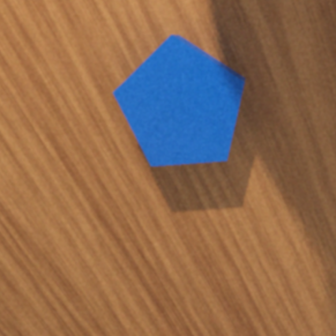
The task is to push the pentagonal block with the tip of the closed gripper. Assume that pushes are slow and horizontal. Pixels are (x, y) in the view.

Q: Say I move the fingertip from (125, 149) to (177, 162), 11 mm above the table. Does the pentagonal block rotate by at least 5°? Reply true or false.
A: true
